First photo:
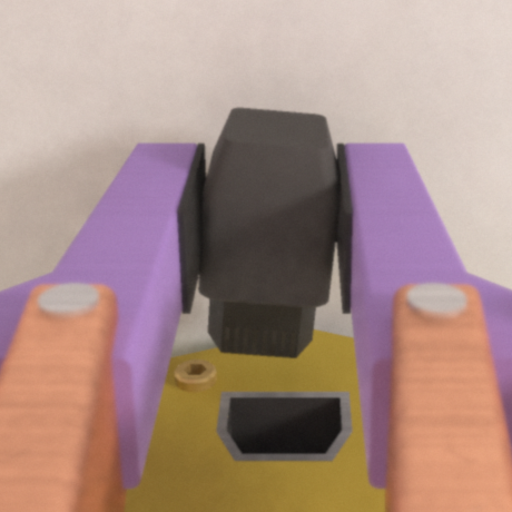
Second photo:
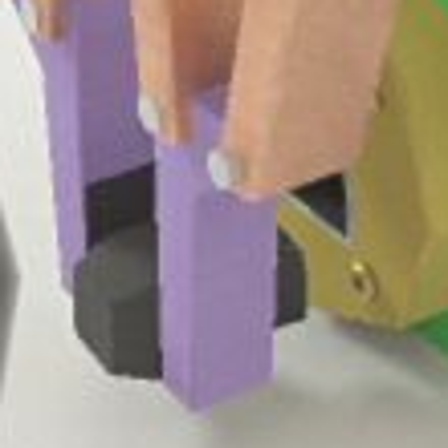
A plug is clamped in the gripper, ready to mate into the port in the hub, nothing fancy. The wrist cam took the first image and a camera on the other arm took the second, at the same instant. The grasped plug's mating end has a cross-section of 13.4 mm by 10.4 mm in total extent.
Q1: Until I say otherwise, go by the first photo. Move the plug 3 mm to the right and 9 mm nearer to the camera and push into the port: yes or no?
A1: No. Swing the plug's rear end 5.1 degrees to the left, pivoting on its tip. Then make that move, and slide it straight in.
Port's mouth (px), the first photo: (284, 424)
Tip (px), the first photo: (260, 333)
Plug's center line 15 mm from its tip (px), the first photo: (269, 229)
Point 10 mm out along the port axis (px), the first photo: (283, 354)
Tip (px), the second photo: (284, 262)
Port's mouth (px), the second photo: (317, 181)
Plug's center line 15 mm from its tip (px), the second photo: (184, 292)
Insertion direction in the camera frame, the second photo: [0.79, -0.30, 0.54]
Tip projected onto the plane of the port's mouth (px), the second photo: (330, 244)
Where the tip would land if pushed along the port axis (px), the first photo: (261, 383)
